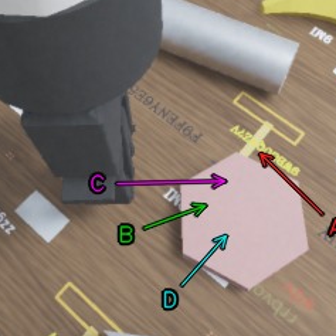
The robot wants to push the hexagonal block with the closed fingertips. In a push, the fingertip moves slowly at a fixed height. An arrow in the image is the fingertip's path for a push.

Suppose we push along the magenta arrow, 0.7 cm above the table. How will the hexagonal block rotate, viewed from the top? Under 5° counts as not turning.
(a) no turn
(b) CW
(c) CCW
b

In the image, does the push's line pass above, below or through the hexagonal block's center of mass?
Above it

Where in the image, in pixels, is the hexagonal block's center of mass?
[241, 218]

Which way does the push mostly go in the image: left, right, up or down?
right

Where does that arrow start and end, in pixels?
From [116, 183] to [224, 181]
